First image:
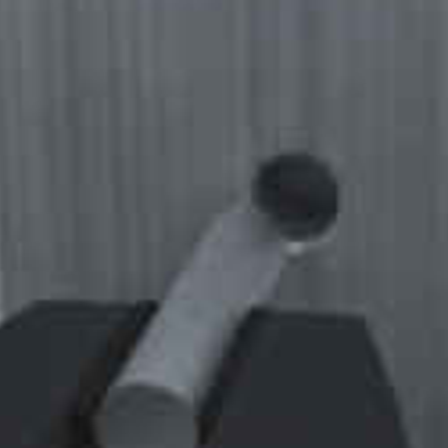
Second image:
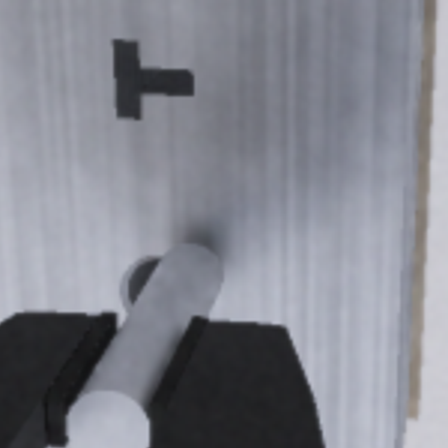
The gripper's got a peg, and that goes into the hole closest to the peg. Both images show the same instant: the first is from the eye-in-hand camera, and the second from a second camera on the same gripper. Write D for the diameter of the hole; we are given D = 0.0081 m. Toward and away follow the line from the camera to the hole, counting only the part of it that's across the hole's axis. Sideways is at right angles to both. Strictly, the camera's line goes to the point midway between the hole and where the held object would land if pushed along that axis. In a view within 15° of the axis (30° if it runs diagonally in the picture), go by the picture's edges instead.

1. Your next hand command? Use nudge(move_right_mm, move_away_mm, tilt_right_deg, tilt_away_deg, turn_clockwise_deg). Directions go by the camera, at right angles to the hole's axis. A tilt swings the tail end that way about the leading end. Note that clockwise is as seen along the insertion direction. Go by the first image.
nudge(1.7, -5.0, -1, -2, 0)
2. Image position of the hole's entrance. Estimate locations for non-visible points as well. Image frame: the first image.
(294, 201)
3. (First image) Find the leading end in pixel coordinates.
(248, 244)
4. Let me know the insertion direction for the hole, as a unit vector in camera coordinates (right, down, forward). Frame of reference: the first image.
[0.01, -0.36, 0.93]
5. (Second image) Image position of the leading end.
(191, 274)
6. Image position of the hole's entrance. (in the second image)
(161, 294)
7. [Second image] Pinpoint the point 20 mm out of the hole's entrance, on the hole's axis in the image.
(123, 367)
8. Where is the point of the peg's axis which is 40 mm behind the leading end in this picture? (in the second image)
(112, 421)
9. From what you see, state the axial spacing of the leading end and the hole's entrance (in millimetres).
2.4 mm
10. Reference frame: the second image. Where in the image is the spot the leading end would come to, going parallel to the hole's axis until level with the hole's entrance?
(194, 267)
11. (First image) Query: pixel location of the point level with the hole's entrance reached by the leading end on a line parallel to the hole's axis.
(252, 237)
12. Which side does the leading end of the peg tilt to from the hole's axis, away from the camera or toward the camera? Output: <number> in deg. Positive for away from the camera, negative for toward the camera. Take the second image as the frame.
+2.2
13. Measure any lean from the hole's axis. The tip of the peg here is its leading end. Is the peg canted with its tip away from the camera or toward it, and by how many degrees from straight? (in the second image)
Tip away from the camera, 2.2°
